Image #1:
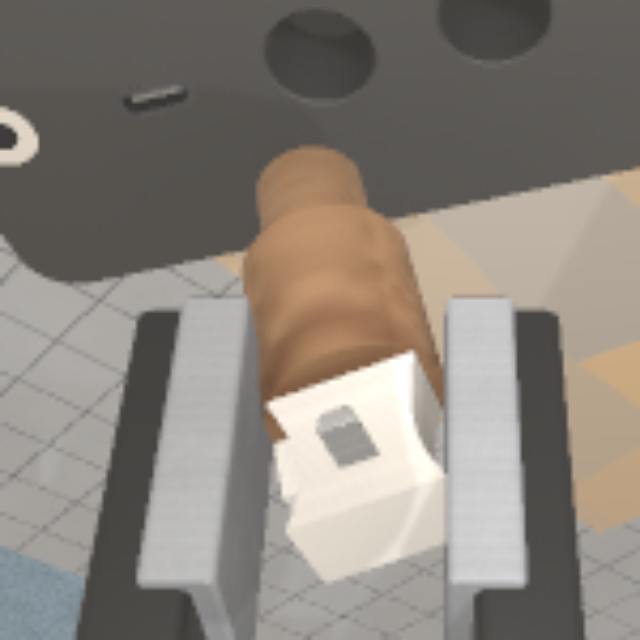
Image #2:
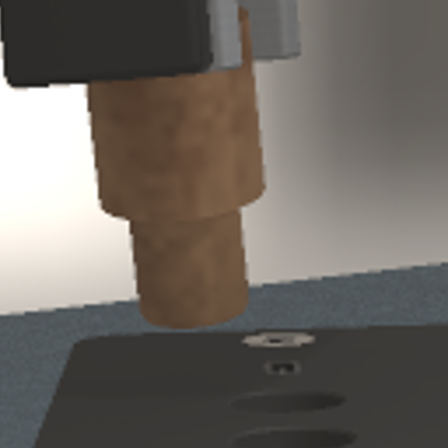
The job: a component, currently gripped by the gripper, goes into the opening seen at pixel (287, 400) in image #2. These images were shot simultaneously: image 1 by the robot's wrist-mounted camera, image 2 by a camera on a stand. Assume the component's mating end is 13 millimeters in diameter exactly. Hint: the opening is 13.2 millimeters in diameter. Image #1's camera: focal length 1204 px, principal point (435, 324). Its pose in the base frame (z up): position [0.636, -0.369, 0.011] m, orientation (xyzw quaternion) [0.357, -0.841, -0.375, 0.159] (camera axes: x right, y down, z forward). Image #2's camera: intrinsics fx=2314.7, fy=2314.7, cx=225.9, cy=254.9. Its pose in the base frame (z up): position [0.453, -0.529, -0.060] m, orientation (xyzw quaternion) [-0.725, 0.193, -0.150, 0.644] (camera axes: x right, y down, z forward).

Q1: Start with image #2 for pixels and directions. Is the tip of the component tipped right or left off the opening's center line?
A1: Right

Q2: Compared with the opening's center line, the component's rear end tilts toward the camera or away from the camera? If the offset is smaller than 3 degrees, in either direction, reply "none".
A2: Toward

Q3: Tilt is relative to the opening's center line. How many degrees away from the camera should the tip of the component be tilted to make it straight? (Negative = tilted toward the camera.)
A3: -12°

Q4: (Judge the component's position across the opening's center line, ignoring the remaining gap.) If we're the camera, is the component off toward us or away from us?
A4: away from us
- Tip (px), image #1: (308, 186)
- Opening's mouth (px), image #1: (319, 58)
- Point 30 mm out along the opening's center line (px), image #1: (301, 230)
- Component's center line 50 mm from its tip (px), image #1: (384, 531)
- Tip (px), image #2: (194, 309)
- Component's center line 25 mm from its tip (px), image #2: (172, 104)
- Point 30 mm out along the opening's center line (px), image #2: (280, 142)
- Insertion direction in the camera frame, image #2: [0.03, 0.99, 0.13]
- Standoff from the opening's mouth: 10.3 mm
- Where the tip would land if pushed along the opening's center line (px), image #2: (197, 396)
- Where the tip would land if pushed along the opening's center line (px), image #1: (314, 132)

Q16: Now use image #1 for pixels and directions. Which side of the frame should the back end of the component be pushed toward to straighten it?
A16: Left

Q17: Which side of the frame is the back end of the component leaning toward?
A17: Right
